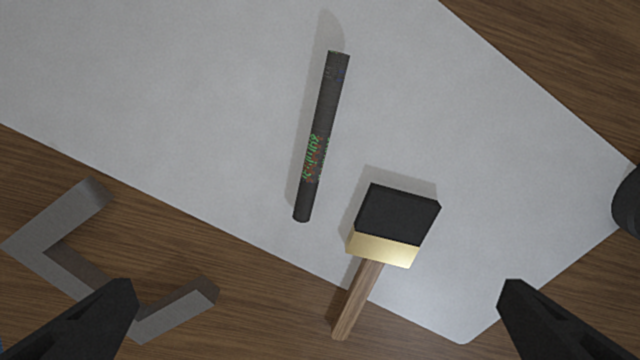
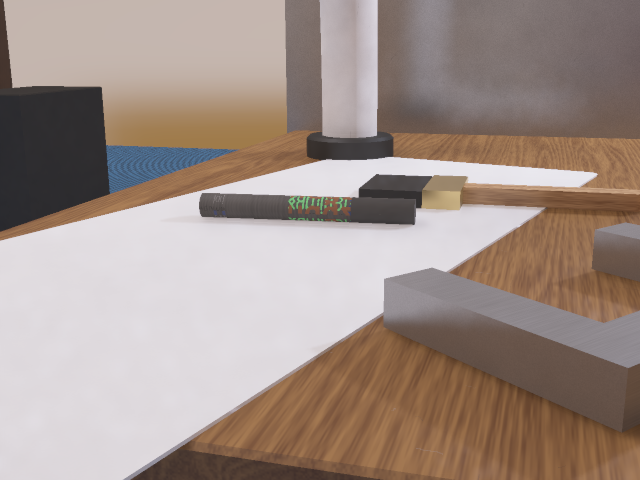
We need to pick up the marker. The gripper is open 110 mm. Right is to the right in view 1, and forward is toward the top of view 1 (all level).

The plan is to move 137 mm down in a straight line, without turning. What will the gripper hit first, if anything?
Nothing
